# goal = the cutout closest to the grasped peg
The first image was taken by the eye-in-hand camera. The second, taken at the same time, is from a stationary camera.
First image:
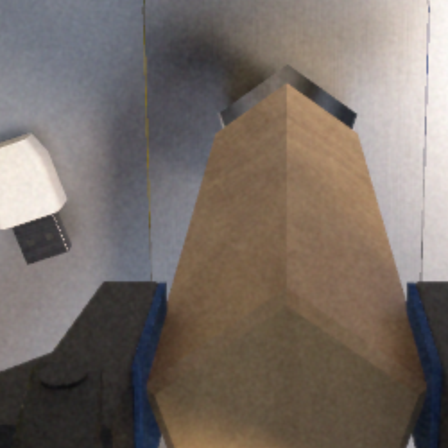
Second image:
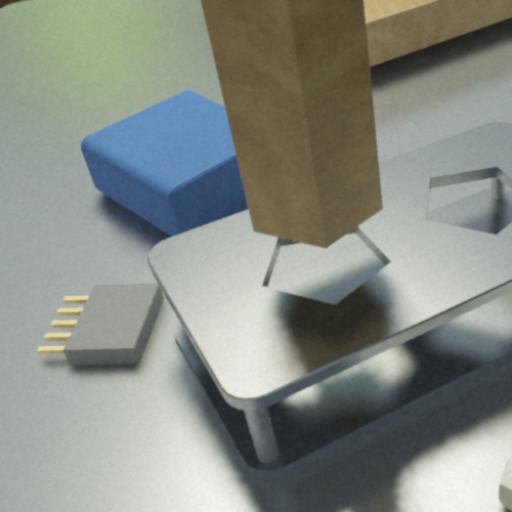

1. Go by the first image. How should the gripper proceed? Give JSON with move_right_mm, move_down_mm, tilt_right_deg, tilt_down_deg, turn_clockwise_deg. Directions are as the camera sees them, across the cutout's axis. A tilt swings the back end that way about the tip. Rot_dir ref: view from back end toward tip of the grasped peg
{"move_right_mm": 0.2, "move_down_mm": 0.0, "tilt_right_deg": 0, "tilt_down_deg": 0, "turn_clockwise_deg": 0}
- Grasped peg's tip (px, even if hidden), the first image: (286, 154)
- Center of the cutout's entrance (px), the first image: (287, 136)
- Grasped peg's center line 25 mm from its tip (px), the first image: (286, 190)
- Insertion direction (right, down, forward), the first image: [0.00, -0.19, 0.98]
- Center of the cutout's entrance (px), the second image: (324, 260)
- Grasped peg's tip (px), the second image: (316, 212)
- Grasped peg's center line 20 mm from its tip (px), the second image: (305, 140)
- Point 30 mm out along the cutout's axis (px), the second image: (308, 160)
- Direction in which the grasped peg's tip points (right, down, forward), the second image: [0.02, 0.76, 0.65]
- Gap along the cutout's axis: 15.5 mm
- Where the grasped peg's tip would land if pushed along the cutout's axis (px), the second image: (324, 261)
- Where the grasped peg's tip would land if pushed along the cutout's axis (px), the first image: (286, 136)
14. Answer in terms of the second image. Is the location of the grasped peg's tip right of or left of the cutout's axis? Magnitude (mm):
0.1 mm right
